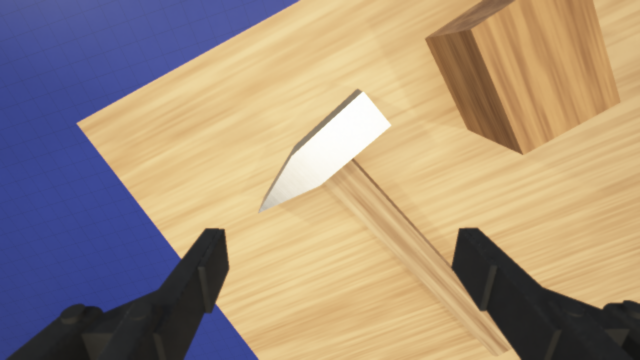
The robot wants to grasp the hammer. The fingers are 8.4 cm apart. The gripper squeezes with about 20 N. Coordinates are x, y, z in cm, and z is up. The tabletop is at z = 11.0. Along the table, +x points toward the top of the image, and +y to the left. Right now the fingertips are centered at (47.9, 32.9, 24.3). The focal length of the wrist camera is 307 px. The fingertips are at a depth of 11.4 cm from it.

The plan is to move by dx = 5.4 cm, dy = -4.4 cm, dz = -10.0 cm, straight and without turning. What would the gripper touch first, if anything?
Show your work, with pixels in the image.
Path of the gripper's tip: (341, 248) to (402, 79)
Height above the table: 13.3 cm to 3.3 cm
After 9.5 cm, a finger hits the block at (497, 91).
Answer: The block
